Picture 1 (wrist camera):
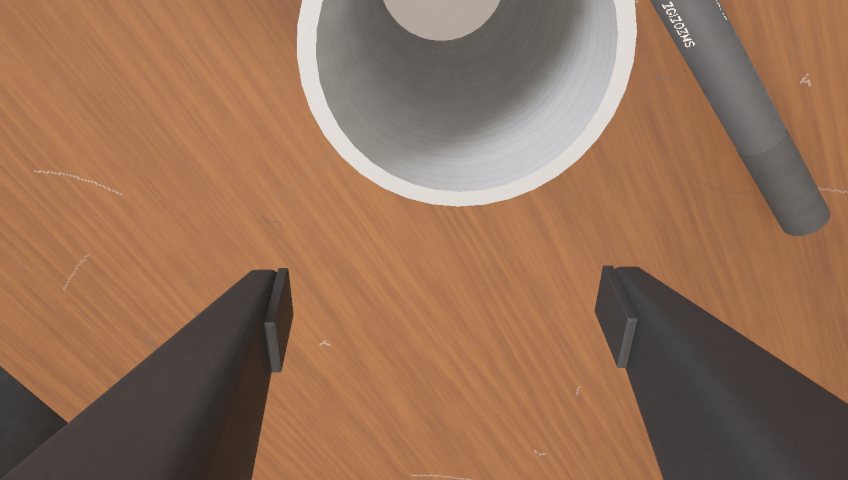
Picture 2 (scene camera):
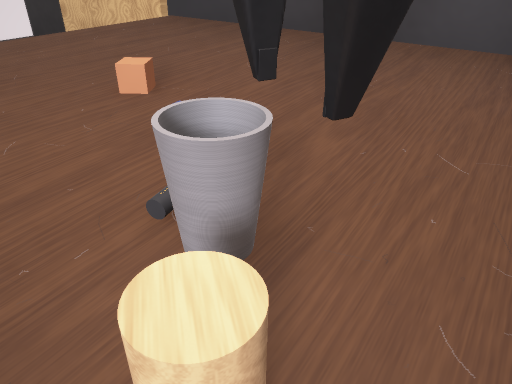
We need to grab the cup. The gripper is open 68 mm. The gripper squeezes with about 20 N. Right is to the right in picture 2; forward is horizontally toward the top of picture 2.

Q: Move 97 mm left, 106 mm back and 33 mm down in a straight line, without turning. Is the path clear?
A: No.
